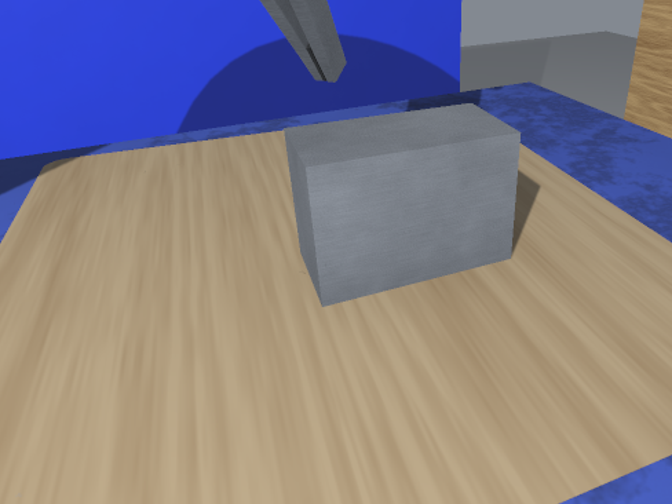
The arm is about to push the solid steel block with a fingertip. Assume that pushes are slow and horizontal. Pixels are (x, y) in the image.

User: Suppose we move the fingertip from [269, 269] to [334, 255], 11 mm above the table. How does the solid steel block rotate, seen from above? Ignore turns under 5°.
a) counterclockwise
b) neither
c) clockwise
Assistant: b
